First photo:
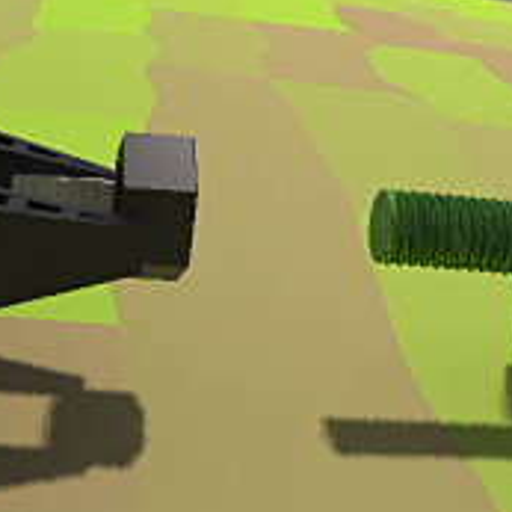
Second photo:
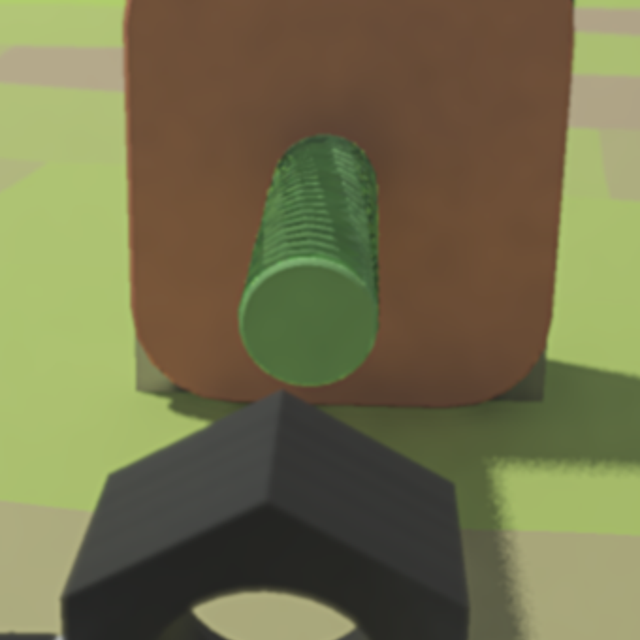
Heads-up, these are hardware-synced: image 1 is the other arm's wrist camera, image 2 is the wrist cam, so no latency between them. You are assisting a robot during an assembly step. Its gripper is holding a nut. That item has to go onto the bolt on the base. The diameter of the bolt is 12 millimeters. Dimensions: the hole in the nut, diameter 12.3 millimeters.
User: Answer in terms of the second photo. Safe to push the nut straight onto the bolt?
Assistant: Yes. It's lined up and straight, so slide it straight on.
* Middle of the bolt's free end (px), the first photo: [379, 226]
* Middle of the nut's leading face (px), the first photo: [186, 210]
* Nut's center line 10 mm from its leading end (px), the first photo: [118, 205]
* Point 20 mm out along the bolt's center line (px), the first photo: [249, 215]
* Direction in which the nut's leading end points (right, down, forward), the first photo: [0.97, 0.05, 0.22]
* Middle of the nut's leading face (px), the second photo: [280, 560]
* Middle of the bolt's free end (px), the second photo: [308, 325]
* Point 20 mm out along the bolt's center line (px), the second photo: [291, 465]
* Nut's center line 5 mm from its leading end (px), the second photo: [273, 623]
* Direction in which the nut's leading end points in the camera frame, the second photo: [0.00, -0.26, 0.97]
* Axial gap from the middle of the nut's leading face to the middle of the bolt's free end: 0.0295 m
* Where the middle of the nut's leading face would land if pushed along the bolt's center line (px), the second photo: [308, 324]
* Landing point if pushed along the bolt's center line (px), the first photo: [379, 225]
